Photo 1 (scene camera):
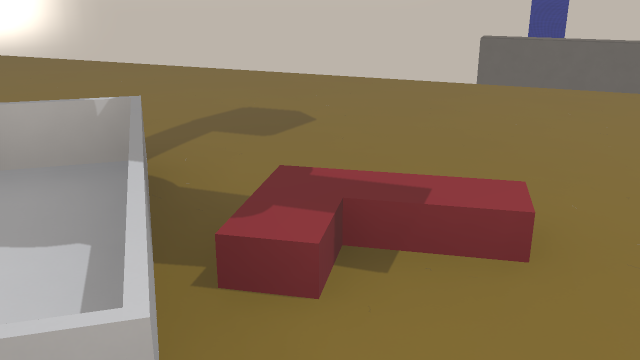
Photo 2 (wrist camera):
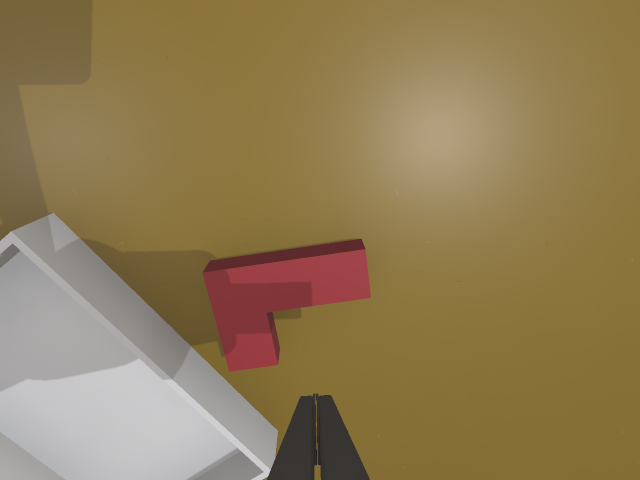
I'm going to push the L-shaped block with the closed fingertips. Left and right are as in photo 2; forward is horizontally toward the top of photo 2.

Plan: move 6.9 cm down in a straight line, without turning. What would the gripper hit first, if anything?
Nothing
